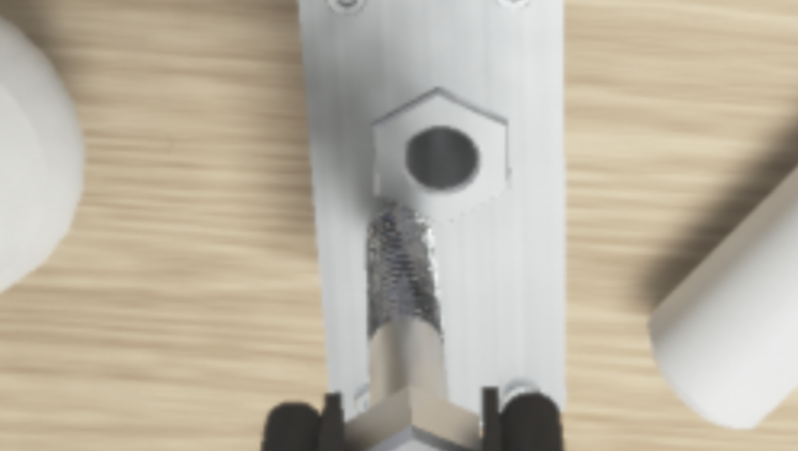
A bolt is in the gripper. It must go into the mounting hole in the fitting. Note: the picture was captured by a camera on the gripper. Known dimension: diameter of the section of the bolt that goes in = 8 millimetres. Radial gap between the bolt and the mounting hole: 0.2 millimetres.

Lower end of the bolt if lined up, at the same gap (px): (441, 172)
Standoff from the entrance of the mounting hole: 2.4 mm
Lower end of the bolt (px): (398, 235)
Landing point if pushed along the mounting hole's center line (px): (399, 223)
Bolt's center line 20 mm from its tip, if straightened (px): (395, 343)

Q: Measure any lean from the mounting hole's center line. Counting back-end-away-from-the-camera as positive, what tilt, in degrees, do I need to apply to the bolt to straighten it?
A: 5 degrees
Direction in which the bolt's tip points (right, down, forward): [-0.05, -0.31, 0.95]

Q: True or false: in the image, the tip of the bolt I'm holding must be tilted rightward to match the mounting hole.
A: True
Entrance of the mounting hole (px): (440, 160)

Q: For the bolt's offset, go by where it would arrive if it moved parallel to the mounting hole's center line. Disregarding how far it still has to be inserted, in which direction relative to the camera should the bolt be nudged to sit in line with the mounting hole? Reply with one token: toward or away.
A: toward

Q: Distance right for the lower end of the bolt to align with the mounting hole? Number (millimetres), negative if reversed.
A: 4.8
